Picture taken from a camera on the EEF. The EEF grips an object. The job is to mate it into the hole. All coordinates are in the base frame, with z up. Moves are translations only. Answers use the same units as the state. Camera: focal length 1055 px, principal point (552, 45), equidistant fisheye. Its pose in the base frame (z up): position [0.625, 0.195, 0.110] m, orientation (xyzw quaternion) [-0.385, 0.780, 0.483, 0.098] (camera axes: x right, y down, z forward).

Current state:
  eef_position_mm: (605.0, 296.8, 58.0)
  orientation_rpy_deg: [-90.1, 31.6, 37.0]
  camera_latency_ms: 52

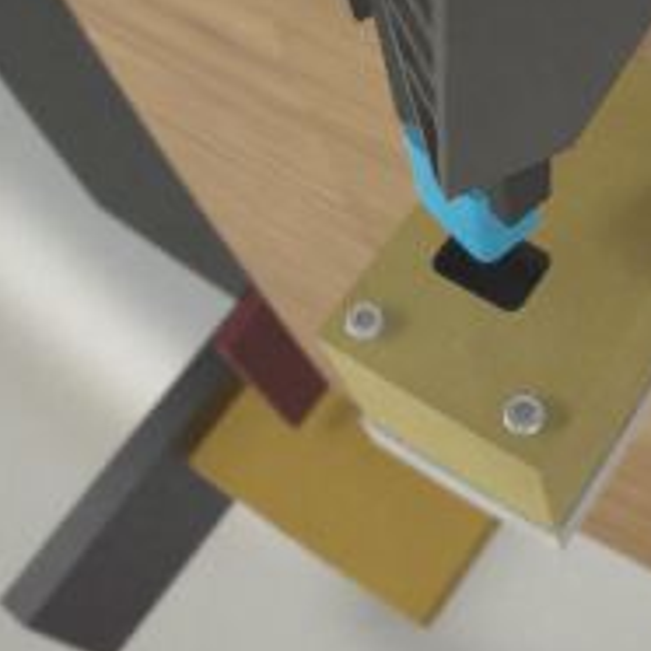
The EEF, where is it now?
(605.0, 296.8, 58.0)
